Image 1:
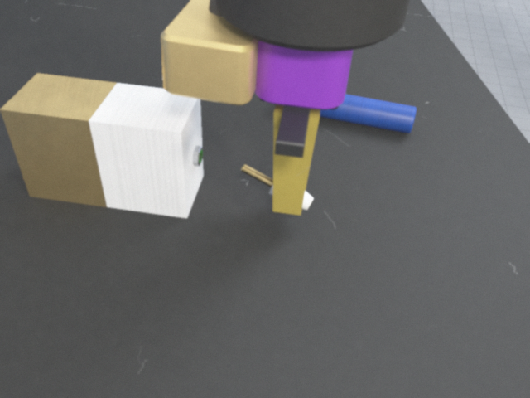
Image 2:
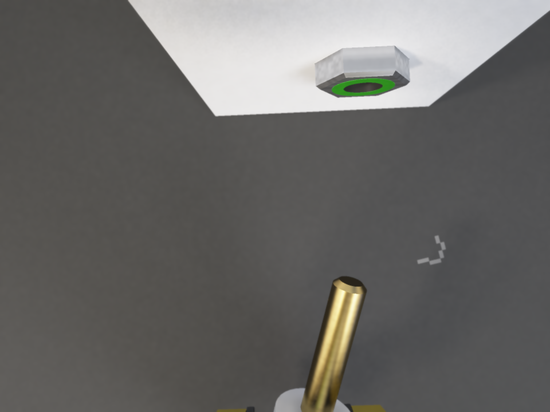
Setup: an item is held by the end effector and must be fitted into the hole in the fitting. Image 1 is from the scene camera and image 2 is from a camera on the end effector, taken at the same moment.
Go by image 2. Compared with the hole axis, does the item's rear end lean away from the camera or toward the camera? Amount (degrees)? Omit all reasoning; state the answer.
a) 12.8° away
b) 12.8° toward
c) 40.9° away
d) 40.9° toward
a
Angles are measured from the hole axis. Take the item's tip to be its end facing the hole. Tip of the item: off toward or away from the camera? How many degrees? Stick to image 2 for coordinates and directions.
Toward, 12.8°
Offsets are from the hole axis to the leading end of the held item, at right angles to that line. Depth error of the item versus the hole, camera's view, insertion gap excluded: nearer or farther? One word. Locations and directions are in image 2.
farther
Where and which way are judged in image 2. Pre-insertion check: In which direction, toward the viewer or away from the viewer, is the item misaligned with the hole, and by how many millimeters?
Away from the viewer, 1.6 mm
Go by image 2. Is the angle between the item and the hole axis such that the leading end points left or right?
right
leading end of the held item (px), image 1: (242, 167)
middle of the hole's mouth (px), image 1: (200, 156)
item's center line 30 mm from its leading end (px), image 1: (295, 196)
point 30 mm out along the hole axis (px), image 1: (259, 164)
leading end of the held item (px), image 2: (351, 281)
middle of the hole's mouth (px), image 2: (362, 87)
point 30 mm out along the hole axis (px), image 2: (375, 359)
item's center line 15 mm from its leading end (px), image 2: (320, 393)
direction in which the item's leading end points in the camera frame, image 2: [0.21, -0.95, -0.23]
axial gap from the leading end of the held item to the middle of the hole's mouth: 21.7 mm
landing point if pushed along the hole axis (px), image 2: (342, 92)
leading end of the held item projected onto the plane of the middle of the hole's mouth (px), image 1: (199, 161)
